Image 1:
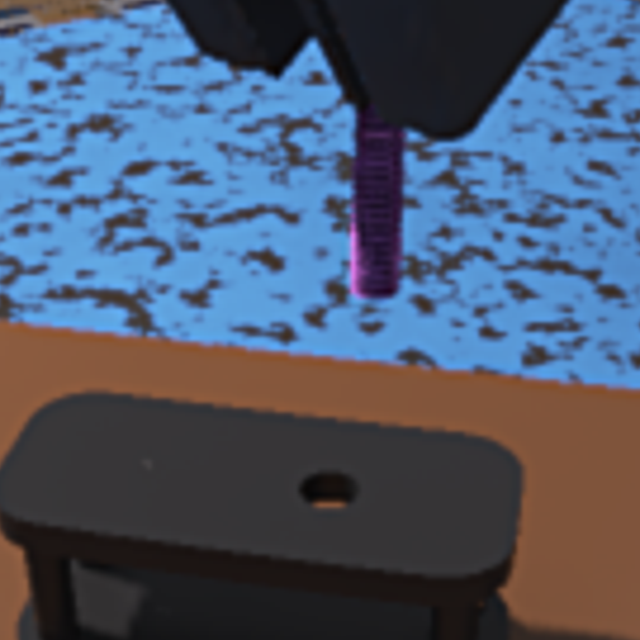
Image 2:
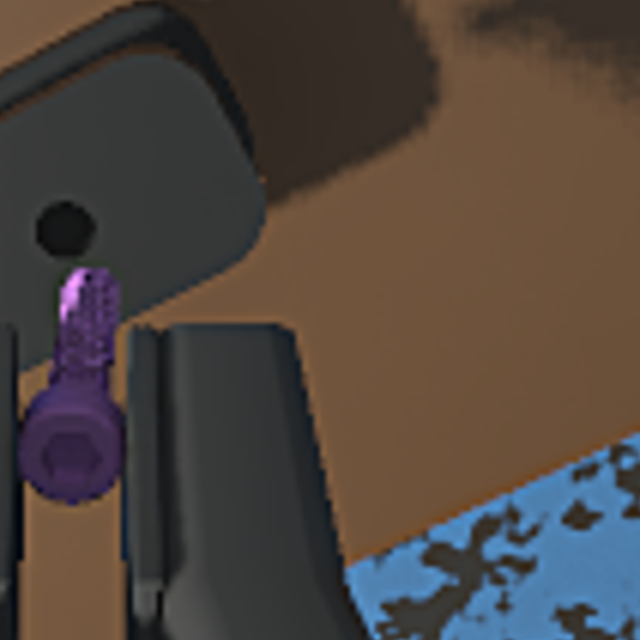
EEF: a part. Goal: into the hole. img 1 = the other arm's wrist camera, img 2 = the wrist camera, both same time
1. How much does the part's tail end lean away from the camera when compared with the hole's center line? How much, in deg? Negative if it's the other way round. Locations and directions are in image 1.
2

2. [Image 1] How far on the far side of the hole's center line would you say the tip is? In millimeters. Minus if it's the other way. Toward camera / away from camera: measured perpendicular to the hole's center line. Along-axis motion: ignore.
0.2

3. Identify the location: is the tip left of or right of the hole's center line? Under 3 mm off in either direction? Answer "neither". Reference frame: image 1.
right

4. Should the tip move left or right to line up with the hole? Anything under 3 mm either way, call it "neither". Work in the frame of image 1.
left
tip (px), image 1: (375, 290)
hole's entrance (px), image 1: (329, 489)
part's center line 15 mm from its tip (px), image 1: (379, 142)
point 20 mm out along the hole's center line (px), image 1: (330, 322)
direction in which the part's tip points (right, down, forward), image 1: [-0.05, 0.88, 0.47]
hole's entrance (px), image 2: (65, 231)
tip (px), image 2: (92, 291)
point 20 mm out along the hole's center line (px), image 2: (57, 305)
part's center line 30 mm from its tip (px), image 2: (73, 435)
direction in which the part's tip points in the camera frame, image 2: [0.06, -0.33, 0.94]
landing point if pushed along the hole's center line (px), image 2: (97, 204)
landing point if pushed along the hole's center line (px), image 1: (370, 488)
